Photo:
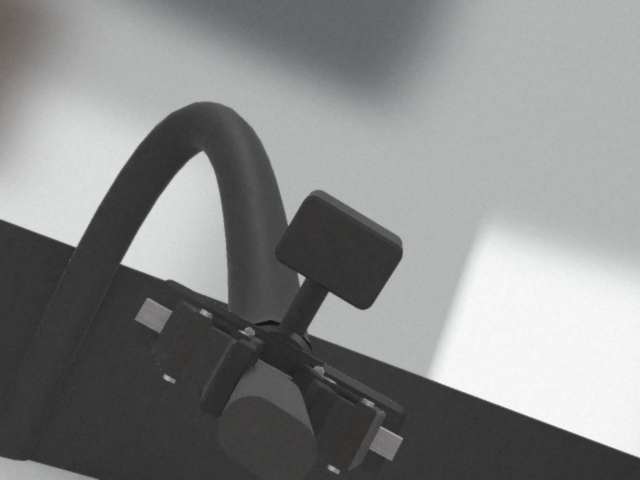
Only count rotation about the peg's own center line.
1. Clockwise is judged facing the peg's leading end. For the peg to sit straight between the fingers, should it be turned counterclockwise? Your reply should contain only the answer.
yes
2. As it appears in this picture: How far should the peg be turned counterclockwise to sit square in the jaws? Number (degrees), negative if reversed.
4
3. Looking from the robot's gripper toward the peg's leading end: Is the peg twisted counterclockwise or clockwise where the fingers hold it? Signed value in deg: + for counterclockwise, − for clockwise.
4
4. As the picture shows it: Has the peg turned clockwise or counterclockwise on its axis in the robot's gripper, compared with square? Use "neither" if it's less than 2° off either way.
clockwise
